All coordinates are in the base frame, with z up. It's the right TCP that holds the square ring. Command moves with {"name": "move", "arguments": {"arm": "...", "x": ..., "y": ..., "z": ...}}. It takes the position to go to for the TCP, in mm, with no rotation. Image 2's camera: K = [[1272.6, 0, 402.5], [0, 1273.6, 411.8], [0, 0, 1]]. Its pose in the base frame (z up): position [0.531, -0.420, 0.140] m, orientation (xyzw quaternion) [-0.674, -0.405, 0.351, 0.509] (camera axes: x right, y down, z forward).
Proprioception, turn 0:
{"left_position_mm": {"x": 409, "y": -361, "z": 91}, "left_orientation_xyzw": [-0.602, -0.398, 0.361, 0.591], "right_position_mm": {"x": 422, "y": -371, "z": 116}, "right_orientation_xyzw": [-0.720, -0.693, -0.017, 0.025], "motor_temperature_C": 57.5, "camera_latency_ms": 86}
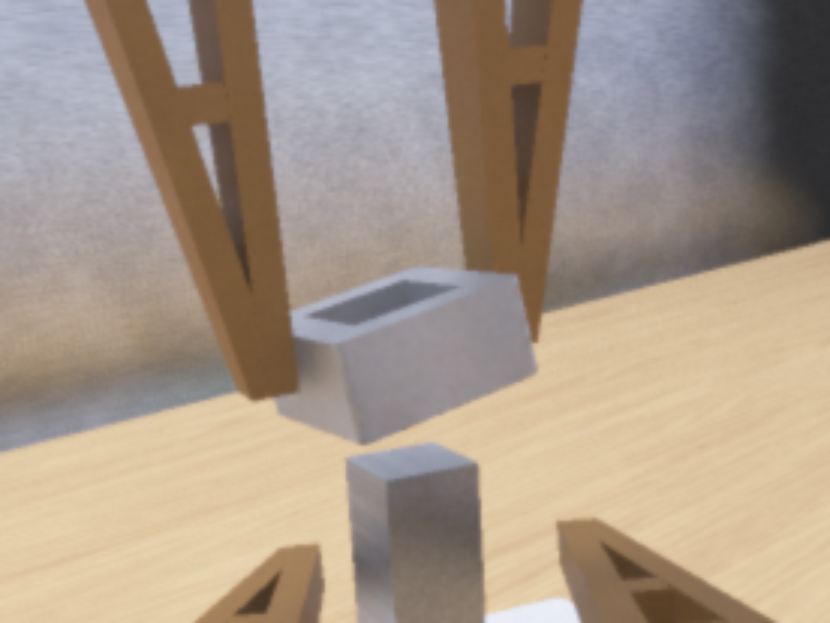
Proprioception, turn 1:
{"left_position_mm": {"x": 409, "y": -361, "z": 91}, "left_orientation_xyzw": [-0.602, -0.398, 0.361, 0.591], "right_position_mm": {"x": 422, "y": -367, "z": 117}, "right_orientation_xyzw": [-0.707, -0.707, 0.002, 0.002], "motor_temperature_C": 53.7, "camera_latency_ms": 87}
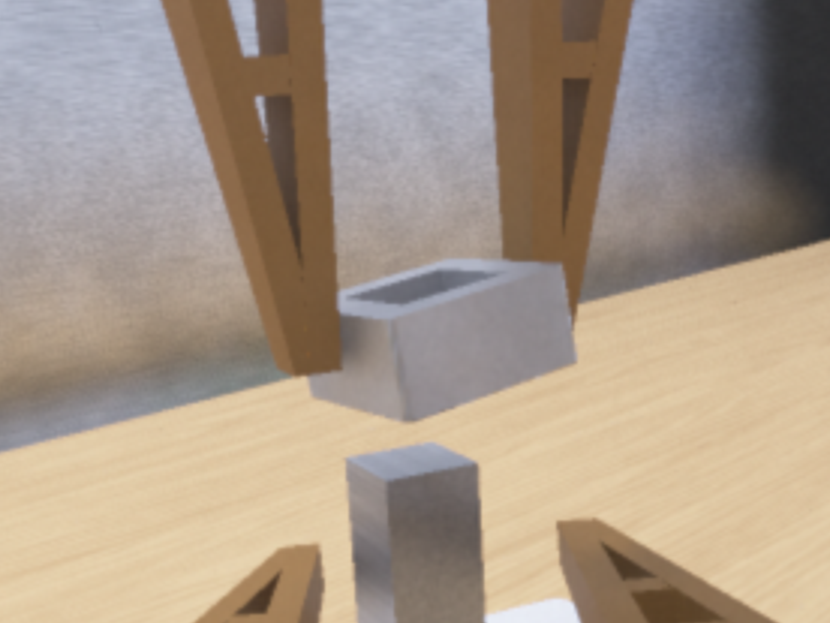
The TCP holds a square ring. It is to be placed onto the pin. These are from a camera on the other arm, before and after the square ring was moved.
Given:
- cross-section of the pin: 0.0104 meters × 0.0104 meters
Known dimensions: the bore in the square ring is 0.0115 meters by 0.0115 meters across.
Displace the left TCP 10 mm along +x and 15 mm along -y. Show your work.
Now at {"x": 409, "y": -361, "z": 91}
Move by {"x": 10, "y": -15, "z": 0}
x: 409 + 10 = 419
y: -361 - 15 = -376
z: 91 + 0 = 91
Answer: {"name": "move", "arguments": {"arm": "left", "x": 419, "y": -376, "z": 91}}
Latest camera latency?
87 ms
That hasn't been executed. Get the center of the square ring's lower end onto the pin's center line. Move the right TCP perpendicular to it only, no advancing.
{"name": "move", "arguments": {"arm": "right", "x": 414, "y": -367, "z": 117}}
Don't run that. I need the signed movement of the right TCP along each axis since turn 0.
{"x": 0, "y": 4, "z": 1}
